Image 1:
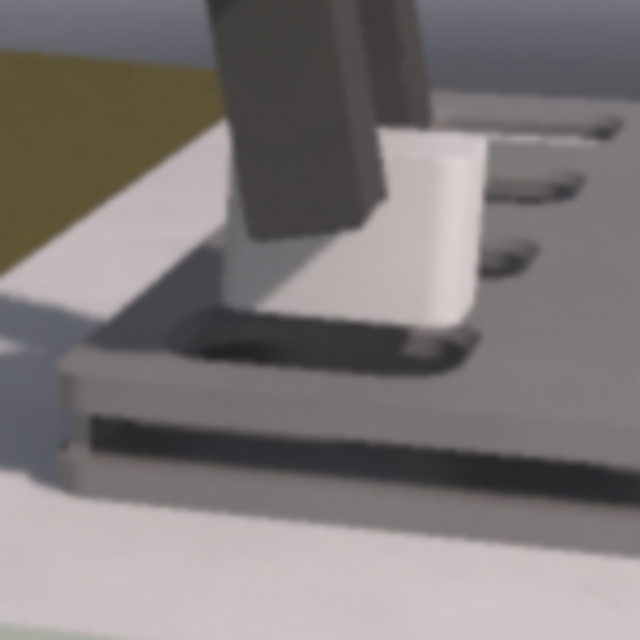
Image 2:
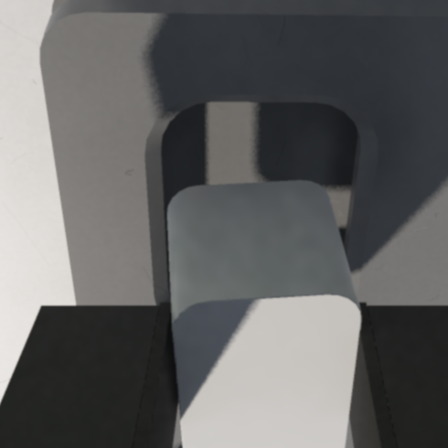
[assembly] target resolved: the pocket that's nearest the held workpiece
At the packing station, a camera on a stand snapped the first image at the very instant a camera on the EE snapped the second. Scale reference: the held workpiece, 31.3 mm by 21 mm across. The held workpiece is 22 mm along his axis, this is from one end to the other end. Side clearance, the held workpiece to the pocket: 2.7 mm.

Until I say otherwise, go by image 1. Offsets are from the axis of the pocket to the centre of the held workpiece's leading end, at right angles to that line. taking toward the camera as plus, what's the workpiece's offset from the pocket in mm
+2.3 mm
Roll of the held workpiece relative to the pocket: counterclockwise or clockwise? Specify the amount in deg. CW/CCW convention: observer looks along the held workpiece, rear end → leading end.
Counterclockwise, 1.6°
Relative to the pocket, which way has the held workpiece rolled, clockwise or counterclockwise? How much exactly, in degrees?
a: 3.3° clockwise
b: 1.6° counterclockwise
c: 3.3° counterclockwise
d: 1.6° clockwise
b
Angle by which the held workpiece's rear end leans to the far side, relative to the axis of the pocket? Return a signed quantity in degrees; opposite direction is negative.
+2.4
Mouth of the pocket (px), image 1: [321, 339]
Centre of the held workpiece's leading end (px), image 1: [348, 302]
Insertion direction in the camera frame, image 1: [0.02, 0.94, 0.33]
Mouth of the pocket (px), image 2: [259, 230]
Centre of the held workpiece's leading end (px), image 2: [249, 278]
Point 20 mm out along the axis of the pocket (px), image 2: [268, 327]
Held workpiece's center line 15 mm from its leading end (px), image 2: [260, 355]
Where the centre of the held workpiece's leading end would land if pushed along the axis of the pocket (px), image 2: [247, 252]
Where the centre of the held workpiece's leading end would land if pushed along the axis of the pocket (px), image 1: [346, 344]
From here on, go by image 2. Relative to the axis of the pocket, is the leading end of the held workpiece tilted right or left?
Left
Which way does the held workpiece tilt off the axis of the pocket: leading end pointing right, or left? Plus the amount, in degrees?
Left, 2.5°
